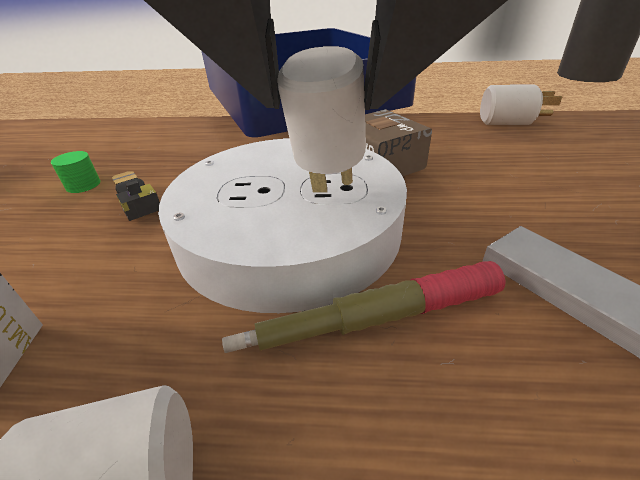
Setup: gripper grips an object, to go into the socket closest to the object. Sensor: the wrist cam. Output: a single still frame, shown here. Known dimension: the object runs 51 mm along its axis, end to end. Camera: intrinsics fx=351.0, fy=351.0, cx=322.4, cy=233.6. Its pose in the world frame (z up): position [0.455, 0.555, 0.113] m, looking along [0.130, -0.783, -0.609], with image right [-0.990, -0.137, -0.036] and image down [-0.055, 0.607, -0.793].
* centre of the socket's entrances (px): (333, 188)
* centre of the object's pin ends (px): (334, 182)
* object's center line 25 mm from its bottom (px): (327, 132)
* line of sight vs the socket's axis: 59.9°
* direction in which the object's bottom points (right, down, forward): [0.12, 0.65, 0.75]
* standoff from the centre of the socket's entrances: 6.4 mm
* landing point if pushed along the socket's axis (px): (334, 194)
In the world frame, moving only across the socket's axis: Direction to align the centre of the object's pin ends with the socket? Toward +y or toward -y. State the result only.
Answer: -y
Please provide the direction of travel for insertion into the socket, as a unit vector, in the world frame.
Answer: [0.00, 0.00, -1.00]
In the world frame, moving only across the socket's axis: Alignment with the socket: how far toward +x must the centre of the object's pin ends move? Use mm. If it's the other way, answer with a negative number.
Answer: 0.8
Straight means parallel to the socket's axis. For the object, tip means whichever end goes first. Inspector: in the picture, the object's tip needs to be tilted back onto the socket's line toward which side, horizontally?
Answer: Left
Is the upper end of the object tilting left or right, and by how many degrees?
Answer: Left, 4.7 degrees
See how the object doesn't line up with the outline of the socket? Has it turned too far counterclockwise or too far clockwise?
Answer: clockwise
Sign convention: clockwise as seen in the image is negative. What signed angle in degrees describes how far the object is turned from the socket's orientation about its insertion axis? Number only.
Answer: -9.8
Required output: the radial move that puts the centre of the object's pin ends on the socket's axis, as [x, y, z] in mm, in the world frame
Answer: [0.8, -5.8, 0.0]
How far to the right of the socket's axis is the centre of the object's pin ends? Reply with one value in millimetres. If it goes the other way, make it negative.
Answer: 0.1
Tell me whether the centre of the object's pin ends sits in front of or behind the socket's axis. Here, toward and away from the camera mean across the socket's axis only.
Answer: in front
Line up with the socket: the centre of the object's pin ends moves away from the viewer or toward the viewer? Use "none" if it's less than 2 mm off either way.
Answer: away
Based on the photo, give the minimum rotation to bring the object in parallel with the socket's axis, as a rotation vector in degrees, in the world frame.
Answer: [12, -3, 0]
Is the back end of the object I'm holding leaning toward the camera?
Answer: Yes.
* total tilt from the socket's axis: 12.8°
